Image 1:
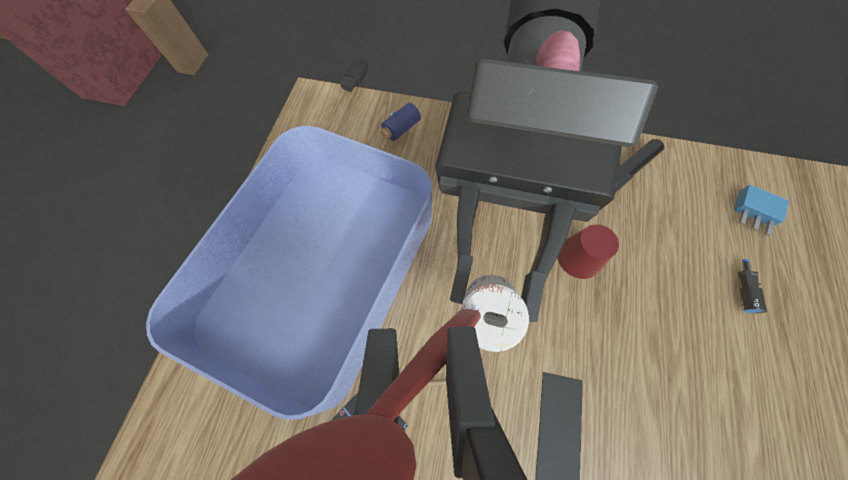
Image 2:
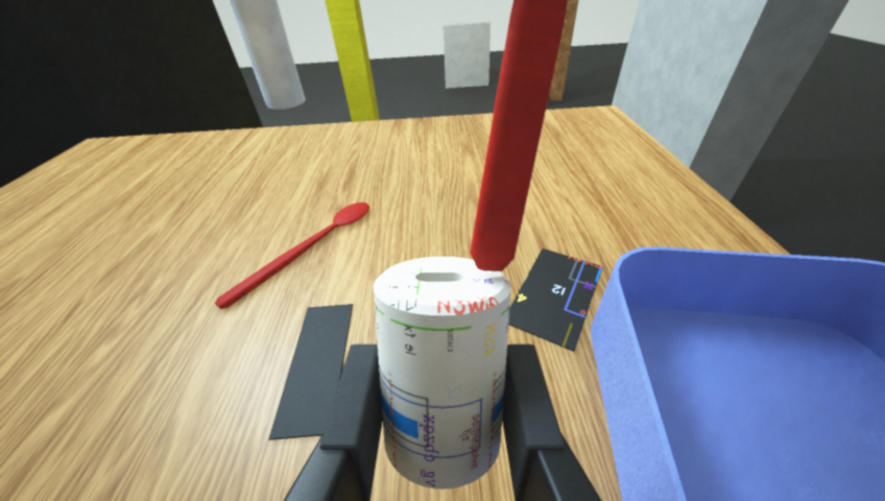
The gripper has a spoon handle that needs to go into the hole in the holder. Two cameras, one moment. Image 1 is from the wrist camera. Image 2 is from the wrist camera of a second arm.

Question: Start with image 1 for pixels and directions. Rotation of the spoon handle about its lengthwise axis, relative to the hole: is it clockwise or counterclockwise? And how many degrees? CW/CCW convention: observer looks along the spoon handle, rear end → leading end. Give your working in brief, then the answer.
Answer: Across its leading end, its midline runs from [464, 313] to [477, 314]
Matched to the hole, that would run from [464, 311] to [477, 315]
So it's rolled about 13° counterclockwise
=> counterclockwise, 13 deg
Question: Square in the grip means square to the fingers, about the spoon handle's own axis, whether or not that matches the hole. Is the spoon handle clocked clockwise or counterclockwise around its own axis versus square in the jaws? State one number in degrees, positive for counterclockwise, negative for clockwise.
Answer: -1
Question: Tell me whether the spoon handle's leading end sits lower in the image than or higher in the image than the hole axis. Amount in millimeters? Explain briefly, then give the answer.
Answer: Leading end at [470, 313], hole at [495, 319]
Gap along the axis ≈ 2.4 mm
Pushed straight in, it lands at [470, 312]
Its miss has a component of 5.8 px up in the image
Scale that way ≈ 1.82 px/mm
Offset = 5.8 / 1.82 = 3.2 mm
=> higher, 3.2 mm
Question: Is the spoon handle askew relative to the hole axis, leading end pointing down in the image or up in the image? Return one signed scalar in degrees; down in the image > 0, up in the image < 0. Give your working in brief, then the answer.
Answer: Leading end at [470, 313]
50 mm back along its center line: [449, 337]
If it were straight, that would be at [466, 341]
The difference has a component of 2.7 px up in the image
At about 2.5 px/mm, that's 2.7 / 2.5 = 1.1 mm
Its rear end leans asin(1.1 / 50) = 1° that way, so its leading end points down in the image
=> 1
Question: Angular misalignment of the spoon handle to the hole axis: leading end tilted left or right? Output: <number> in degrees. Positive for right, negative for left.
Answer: 8
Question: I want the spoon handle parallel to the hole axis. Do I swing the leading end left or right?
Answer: left
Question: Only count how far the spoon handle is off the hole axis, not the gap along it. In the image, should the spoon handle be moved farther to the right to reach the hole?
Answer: Yes
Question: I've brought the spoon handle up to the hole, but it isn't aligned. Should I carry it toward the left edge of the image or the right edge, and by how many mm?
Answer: The right edge, 13.2 mm
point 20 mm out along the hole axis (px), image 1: [497, 329]
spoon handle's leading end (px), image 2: [489, 268]
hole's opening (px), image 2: [439, 276]
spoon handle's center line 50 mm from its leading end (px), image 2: [528, 65]
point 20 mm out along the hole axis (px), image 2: [439, 204]
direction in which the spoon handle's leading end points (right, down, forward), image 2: [-0.14, 0.94, 0.30]
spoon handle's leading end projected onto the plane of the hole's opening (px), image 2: [489, 277]
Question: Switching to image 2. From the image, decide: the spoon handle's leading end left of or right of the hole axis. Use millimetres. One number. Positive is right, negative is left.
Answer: 13.6
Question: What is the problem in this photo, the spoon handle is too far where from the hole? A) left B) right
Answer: B
